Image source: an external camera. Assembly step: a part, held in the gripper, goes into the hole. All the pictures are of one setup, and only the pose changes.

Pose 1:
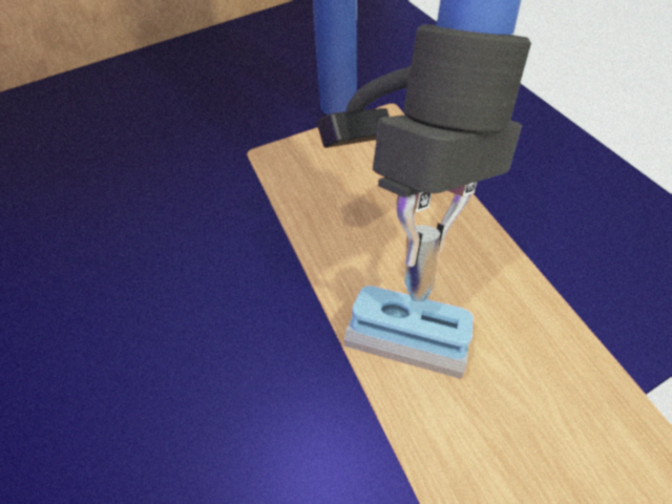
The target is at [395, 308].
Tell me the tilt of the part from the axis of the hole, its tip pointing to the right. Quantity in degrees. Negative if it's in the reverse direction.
7

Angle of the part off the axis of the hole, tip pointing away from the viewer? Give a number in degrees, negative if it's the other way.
5
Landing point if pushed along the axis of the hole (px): [413, 319]
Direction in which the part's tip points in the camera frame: [0.04, 0.85, 0.52]
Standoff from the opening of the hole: 24 mm

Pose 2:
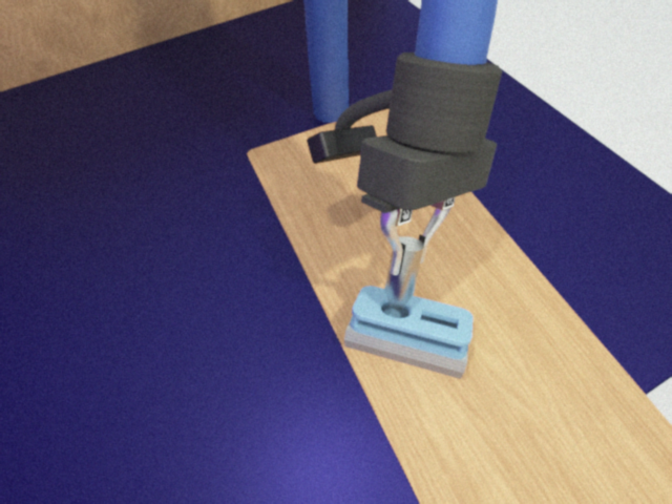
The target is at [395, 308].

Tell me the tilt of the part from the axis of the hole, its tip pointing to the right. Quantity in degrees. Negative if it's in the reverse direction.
0

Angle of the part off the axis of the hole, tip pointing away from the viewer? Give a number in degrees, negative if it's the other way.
0
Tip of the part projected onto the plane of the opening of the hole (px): [395, 308]
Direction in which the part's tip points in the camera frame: [-0.10, 0.87, 0.48]
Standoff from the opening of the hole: 4 mm

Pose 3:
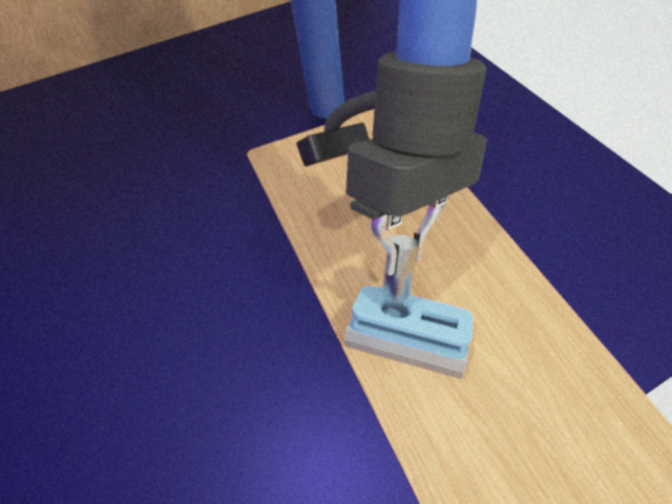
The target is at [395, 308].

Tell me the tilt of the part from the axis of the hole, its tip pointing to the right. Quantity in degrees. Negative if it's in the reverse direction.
3

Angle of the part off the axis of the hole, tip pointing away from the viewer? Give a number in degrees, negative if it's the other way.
0
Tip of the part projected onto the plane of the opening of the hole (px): [393, 307]
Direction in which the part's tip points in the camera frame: [-0.06, 0.88, 0.47]
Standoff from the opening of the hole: 4 mm

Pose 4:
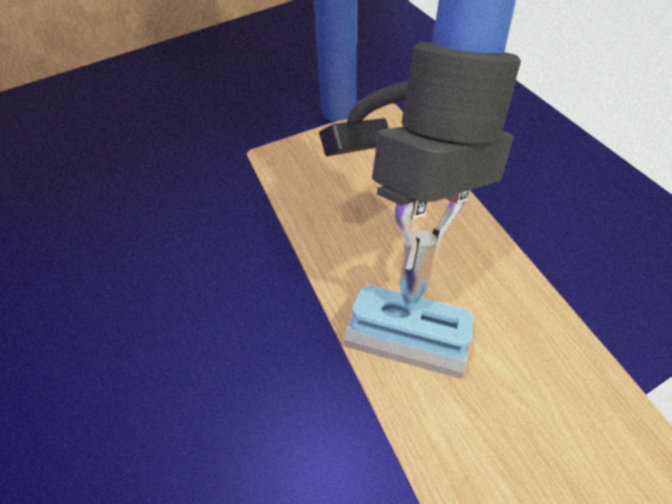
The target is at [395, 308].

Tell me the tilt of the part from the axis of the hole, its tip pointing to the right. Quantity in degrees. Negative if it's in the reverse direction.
2

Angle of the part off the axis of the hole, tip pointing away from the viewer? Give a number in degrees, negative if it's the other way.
2
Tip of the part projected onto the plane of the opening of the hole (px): [408, 309]
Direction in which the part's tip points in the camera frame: [-0.06, 0.86, 0.50]
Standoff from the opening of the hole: 12 mm

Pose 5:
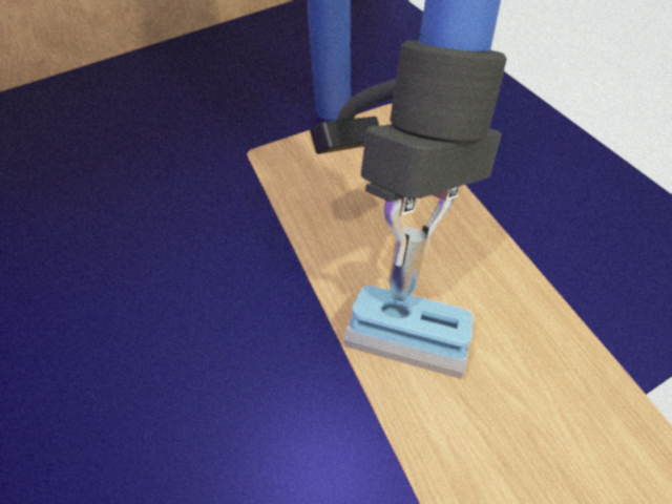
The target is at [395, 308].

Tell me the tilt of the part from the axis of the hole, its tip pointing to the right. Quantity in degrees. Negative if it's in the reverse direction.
0

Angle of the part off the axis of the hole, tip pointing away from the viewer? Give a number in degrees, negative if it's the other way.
0
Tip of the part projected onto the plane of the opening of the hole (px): [397, 307]
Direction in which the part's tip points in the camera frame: [-0.10, 0.87, 0.48]
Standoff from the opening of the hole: 12 mm

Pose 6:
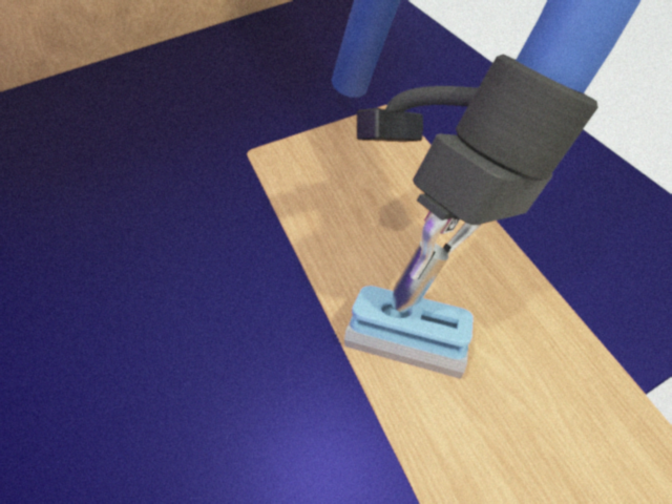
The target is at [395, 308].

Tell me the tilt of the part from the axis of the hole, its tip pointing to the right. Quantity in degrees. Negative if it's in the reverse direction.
-17

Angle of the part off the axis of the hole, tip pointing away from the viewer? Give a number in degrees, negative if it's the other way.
0
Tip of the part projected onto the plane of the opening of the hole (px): [396, 318]
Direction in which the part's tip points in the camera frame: [-0.38, 0.78, 0.50]
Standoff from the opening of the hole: 13 mm

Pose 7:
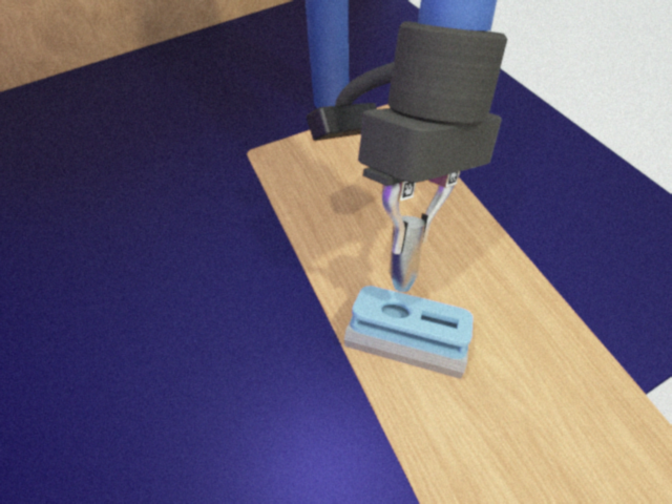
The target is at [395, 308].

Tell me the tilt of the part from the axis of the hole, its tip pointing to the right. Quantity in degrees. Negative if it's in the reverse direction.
5

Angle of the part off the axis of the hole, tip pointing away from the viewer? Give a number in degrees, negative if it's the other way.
-2
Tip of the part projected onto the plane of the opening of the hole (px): [397, 309]
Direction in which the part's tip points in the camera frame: [-0.03, 0.90, 0.44]
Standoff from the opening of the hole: 24 mm

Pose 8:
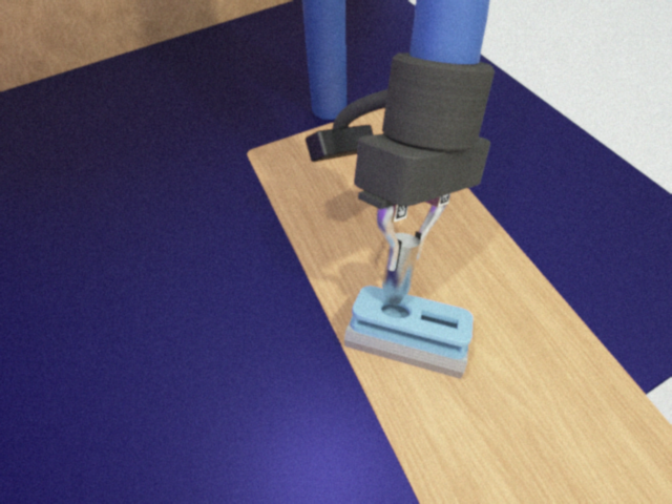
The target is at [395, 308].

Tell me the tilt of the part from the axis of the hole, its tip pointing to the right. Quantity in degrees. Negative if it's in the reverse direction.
0

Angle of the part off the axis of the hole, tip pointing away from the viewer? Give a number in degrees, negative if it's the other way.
0
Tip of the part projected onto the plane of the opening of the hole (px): [392, 302]
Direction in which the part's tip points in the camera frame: [-0.10, 0.87, 0.48]
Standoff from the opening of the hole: 2 mm
